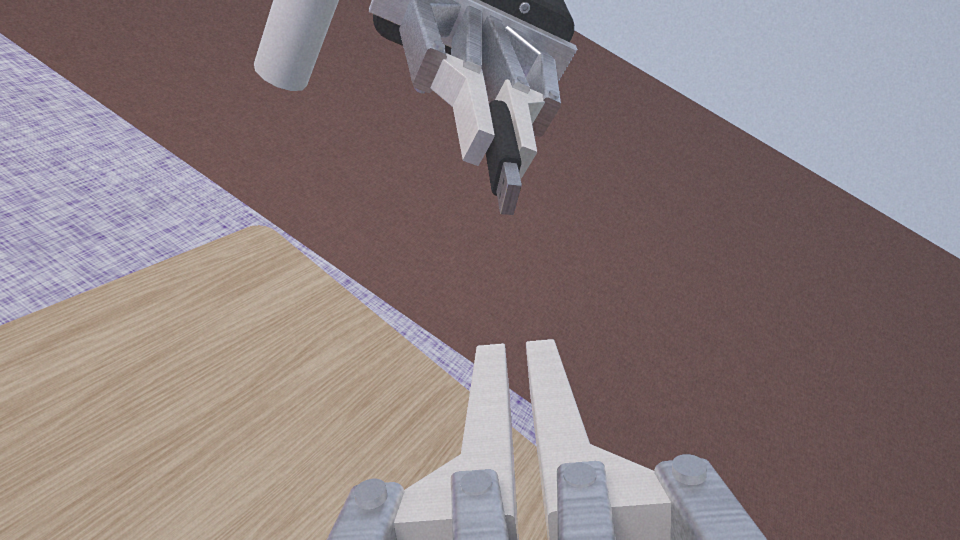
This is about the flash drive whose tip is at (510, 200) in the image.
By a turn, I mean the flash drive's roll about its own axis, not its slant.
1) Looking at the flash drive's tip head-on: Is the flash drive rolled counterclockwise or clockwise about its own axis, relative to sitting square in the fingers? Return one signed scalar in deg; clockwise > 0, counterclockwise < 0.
-15

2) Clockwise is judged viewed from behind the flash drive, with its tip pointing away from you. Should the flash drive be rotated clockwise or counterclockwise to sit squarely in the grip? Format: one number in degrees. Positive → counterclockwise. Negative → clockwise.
15

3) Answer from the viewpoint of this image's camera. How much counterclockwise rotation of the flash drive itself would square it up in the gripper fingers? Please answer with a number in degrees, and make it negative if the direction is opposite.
-15

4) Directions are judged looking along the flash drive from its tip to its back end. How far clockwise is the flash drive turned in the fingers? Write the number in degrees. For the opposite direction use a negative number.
-15
